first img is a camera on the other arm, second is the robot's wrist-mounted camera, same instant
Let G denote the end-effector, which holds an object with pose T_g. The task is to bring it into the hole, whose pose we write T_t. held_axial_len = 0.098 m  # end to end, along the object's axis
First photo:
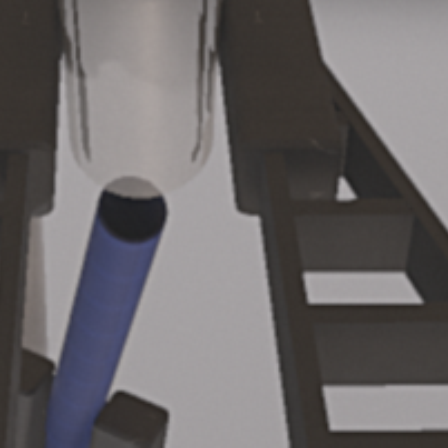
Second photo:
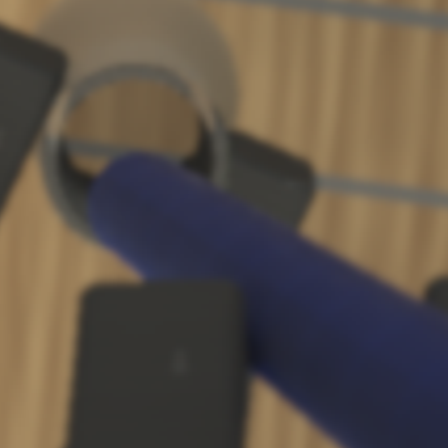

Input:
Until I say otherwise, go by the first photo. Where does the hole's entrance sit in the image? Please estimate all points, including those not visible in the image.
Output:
(141, 134)
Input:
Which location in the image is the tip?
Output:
(132, 209)
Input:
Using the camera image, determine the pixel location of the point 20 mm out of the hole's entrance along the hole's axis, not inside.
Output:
(142, 233)
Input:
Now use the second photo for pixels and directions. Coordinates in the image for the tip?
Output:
(140, 205)
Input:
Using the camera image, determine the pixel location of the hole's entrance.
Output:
(135, 159)
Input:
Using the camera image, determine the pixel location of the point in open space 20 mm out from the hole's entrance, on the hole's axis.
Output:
(139, 190)
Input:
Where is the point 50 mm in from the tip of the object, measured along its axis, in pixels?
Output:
(301, 318)
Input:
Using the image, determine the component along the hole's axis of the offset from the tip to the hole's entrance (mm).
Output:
11.5 mm
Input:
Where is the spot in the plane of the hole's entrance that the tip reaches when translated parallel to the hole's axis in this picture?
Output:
(138, 186)
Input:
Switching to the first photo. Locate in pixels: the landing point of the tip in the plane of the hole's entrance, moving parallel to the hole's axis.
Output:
(131, 150)
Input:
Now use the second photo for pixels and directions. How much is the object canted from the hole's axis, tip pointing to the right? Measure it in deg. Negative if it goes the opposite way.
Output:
-9
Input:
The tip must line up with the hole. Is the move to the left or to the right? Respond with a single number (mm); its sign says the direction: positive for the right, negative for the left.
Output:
-0.2
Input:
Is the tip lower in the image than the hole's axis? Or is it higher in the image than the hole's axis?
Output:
Lower
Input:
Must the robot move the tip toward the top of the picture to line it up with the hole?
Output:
Yes
